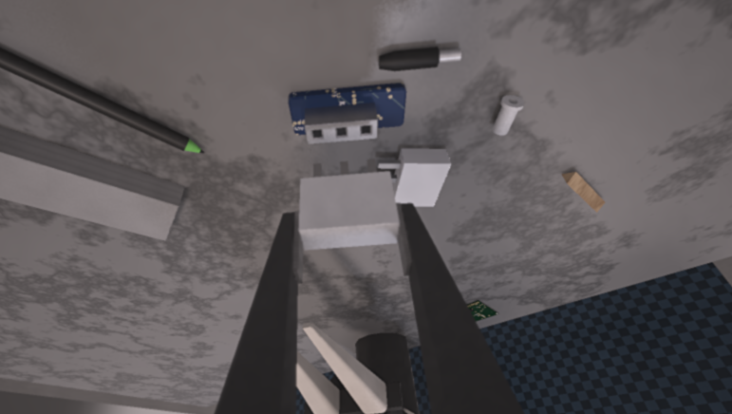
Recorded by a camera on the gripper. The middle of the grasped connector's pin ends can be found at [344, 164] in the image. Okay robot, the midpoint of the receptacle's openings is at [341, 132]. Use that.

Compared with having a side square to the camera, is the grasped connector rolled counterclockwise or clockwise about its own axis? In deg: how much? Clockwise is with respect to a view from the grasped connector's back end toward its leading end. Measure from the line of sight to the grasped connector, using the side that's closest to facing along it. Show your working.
Across its leading end, its midline runs from [313, 166] to [374, 161]
Square to the camera, that would run from [313, 166] to [374, 161]
So it's rolled about 0°
Answer: 0°

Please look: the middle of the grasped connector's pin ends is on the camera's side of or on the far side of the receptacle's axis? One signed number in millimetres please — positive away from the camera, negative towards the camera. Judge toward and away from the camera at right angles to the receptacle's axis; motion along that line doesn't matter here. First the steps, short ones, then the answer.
Leading end at [344, 164], receptacle at [341, 132]
Gap along the axis ≈ 22.7 mm
Pushed straight in, it lands at [341, 132]
Its miss has a component of 0.0 px towards the camera
Scale that way ≈ 1.69 px/mm
Offset = 0.0 / 1.69 = 0.0 mm
Answer: 0.0
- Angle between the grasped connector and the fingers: 0°
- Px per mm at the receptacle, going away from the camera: 1.7
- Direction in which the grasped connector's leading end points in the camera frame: [-0.04, -0.80, 0.60]
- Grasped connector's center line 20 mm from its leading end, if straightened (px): [346, 197]
